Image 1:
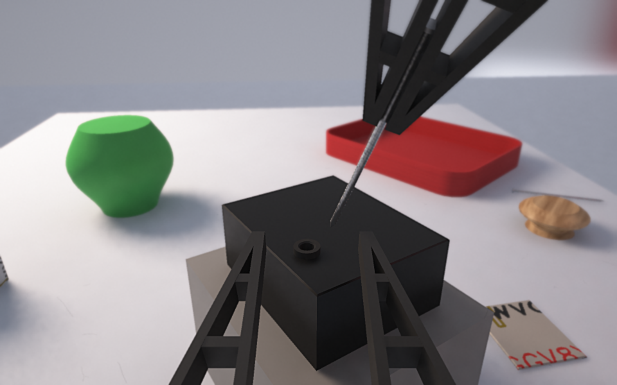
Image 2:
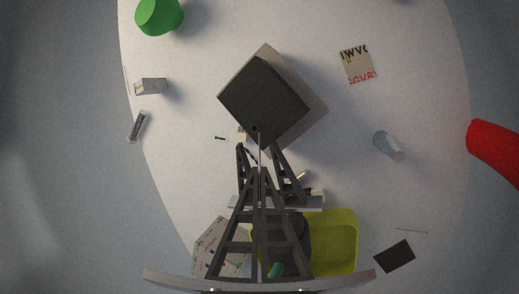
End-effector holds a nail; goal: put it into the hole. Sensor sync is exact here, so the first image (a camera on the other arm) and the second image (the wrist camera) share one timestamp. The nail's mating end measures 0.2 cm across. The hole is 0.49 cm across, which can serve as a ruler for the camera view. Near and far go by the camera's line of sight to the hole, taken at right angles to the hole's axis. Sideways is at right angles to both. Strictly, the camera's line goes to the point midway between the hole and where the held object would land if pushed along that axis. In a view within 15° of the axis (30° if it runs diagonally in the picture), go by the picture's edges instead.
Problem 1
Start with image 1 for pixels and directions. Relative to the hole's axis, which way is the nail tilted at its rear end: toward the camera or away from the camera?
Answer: Toward
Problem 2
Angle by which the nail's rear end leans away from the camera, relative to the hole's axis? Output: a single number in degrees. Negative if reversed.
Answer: -26.8
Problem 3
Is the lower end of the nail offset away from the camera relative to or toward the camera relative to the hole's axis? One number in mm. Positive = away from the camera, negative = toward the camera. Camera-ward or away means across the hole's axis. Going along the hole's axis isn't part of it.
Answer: -1
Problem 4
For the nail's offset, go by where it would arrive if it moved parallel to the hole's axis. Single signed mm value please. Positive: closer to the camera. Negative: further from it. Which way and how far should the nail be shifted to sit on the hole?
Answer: -1
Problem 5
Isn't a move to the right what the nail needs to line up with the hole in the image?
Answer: No
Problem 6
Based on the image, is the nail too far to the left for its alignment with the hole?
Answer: No
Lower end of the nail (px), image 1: (330, 226)
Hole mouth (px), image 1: (306, 245)
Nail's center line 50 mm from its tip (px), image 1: (387, 110)
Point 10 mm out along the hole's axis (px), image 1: (306, 219)
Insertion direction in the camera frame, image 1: [0.00, 0.91, 0.42]
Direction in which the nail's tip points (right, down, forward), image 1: [-0.23, 0.60, 0.76]
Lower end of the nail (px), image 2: (259, 131)
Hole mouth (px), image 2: (254, 128)
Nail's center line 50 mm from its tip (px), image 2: (259, 175)
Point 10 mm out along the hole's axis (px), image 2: (250, 130)
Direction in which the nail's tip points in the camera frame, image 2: [0.00, -0.64, 0.76]
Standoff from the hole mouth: 8 mm
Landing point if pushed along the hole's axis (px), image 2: (262, 129)
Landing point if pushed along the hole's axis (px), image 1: (330, 248)
